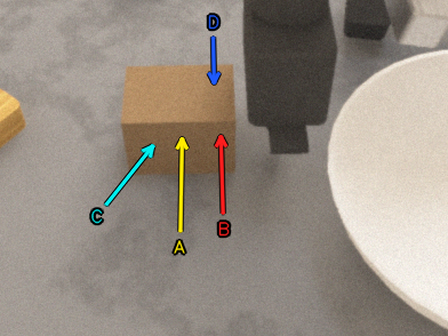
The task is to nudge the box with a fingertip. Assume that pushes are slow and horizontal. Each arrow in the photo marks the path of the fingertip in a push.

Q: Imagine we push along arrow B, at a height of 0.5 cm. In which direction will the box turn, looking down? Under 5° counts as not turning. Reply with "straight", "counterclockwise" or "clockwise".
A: counterclockwise
